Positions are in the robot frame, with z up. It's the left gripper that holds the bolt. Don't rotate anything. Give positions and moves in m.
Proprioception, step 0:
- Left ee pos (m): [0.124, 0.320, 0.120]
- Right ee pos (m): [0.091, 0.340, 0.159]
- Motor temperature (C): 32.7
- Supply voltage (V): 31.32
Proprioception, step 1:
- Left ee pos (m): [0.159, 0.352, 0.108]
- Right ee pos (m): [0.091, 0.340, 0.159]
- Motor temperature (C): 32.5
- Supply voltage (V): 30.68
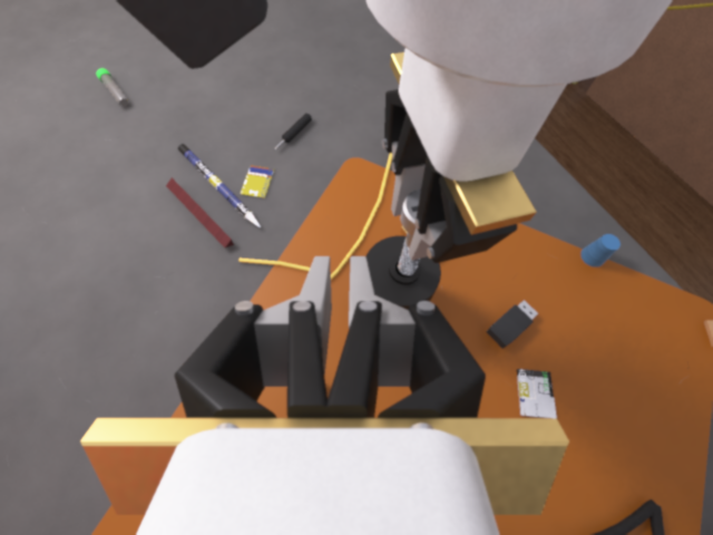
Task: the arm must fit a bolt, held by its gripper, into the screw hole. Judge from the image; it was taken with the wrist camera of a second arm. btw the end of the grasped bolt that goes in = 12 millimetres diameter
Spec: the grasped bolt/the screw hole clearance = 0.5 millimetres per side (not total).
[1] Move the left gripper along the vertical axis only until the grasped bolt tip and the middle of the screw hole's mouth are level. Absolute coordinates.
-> [0.159, 0.352, 0.108]
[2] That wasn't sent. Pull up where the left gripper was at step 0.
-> [0.124, 0.320, 0.120]
